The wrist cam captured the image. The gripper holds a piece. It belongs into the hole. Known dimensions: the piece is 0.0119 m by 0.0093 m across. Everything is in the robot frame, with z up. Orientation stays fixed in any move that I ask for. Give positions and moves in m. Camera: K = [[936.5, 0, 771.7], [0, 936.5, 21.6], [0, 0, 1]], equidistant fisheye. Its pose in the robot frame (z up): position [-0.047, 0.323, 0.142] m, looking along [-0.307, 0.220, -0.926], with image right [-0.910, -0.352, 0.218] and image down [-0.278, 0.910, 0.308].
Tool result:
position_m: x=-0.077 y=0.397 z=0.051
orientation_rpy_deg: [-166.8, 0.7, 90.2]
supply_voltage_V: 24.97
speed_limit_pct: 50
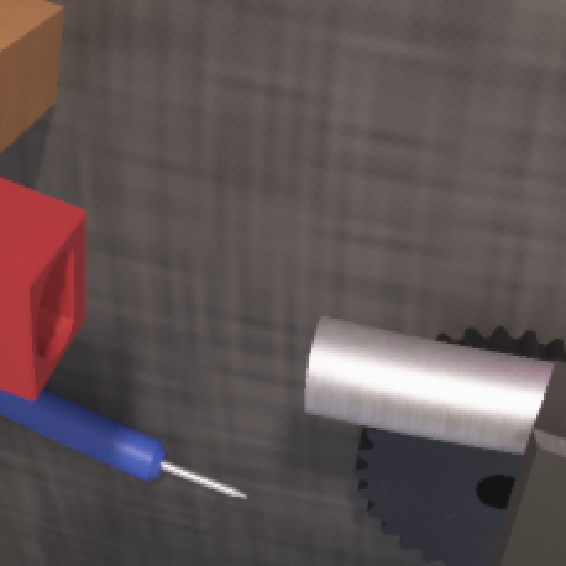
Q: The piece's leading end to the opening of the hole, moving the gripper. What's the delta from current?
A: x=0.032 y=0.000 z=0.004
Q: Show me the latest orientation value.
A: [-166.8, 0.7, 90.2]
